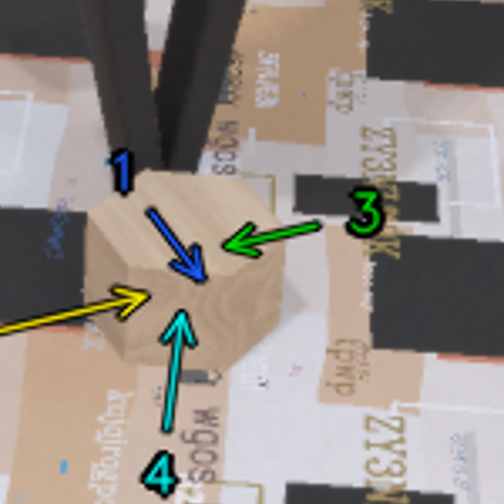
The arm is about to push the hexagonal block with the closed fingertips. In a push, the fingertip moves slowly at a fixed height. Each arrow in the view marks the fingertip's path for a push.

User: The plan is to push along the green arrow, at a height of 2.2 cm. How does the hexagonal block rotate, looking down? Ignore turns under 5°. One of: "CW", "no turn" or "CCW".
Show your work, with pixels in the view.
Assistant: The push goes from (317, 225) to (227, 246).
In the view, it goes mostly left.
The center of mass is at (184, 269). Projected to the push's height, it's at (185, 256).
The push's line passes through the center of mass.
Pushing left, through the center of mass, slides it with almost no turn.
Answer: no turn
